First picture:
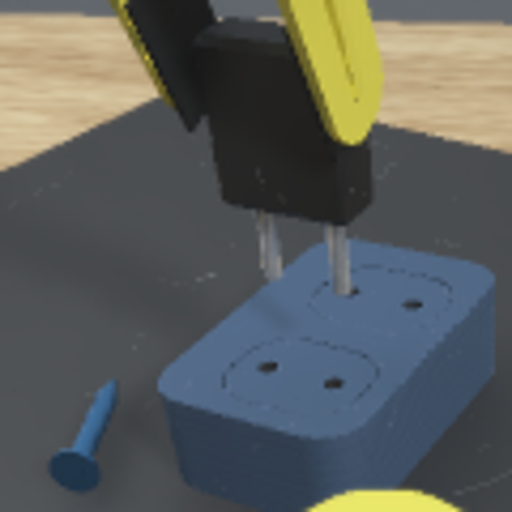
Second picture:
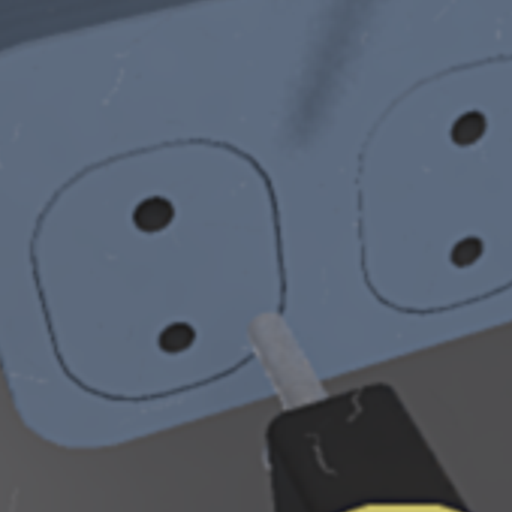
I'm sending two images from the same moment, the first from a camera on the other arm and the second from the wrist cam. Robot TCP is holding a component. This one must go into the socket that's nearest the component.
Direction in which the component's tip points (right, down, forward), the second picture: [-0.40, -0.68, 0.61]
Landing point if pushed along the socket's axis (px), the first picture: [318, 365]
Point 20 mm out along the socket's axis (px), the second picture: [218, 383]
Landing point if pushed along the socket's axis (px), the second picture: [210, 278]
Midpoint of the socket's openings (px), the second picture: [165, 278]
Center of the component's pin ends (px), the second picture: [270, 389]
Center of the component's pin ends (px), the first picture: [308, 285]
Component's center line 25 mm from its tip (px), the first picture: [293, 178]
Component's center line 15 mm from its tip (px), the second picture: [319, 478]
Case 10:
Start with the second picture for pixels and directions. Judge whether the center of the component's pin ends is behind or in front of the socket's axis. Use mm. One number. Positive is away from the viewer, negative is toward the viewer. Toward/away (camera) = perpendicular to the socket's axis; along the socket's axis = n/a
3.2
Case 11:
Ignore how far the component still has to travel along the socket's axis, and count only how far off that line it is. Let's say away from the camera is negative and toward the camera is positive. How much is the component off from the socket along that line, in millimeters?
-3.2 mm
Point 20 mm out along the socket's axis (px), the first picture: [289, 300]
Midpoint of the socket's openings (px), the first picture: [300, 375]
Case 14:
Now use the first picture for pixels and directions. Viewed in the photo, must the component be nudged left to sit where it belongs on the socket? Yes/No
Yes
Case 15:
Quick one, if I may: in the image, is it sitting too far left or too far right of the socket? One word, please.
right
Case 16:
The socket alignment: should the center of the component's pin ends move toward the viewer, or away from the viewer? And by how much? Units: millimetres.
3.3 mm toward
